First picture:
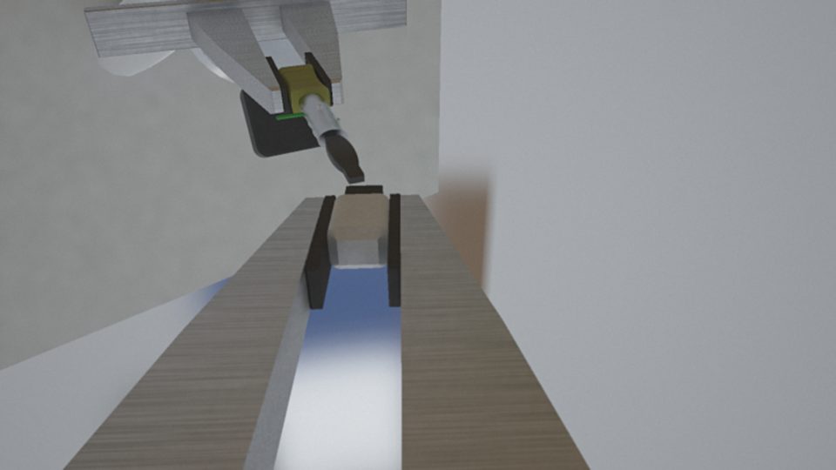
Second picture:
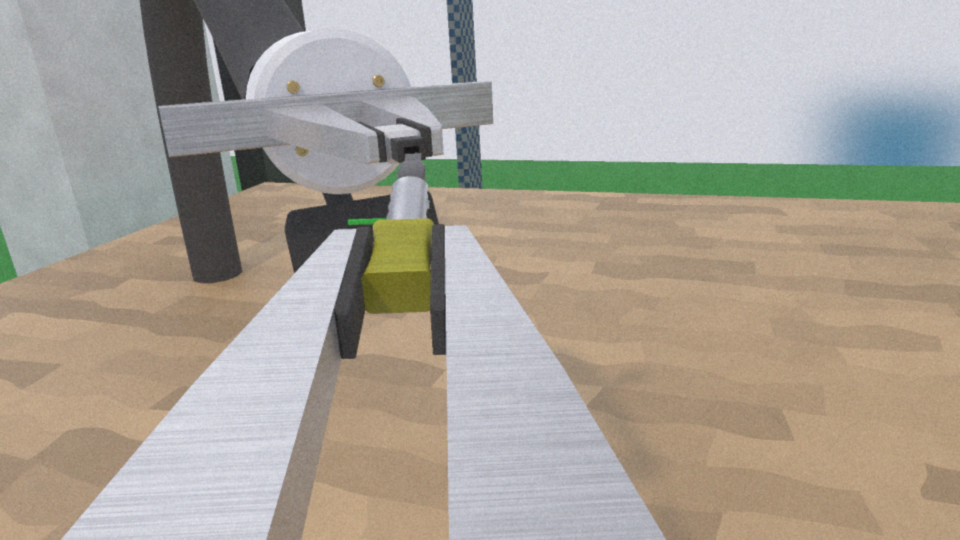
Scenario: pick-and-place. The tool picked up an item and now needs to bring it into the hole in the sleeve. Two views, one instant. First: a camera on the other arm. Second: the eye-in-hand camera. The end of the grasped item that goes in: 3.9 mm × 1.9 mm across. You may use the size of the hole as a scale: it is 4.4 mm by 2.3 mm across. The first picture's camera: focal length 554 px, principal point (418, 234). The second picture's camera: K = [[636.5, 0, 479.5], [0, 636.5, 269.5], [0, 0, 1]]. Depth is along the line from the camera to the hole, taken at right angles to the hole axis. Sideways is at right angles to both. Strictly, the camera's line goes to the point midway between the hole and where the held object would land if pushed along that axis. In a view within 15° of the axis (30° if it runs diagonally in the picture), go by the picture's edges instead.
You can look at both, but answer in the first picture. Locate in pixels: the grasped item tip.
(357, 180)
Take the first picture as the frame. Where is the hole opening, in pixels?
(365, 197)
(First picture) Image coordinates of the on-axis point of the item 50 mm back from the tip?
(309, 99)
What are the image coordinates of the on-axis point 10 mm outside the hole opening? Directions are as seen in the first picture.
(367, 179)
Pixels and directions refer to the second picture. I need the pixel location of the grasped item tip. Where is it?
(413, 156)
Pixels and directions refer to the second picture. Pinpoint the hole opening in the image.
(411, 150)
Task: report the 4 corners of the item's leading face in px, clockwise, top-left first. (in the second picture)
(406, 153), (420, 153), (420, 159), (407, 160)
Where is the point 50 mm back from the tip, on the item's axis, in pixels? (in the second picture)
(403, 241)
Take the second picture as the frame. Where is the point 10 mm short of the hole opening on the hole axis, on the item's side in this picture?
(423, 156)
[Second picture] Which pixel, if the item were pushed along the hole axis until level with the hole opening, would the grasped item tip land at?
(403, 151)
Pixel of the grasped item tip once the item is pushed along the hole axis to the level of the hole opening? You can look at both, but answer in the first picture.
(354, 197)
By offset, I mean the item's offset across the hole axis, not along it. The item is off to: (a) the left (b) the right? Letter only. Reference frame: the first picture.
a
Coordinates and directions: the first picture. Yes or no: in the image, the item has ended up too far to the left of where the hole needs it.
Yes
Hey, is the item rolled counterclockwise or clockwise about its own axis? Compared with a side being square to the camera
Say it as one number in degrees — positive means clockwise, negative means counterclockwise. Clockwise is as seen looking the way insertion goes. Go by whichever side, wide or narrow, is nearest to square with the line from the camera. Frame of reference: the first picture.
-23
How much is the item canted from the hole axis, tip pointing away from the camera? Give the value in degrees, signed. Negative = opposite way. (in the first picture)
5
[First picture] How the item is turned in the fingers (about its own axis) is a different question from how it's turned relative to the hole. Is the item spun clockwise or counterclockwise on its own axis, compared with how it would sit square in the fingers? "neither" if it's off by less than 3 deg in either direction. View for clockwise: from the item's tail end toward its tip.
neither
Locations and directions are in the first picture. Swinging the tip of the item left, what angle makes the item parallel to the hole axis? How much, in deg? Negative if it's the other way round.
21
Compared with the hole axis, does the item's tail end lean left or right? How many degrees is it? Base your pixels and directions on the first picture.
left, 21 deg
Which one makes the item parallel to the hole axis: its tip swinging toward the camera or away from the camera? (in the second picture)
toward
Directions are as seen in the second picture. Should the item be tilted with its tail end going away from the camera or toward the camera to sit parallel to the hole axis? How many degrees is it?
away, 13 deg
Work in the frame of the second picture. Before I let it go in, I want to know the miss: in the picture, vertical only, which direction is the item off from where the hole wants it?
Down
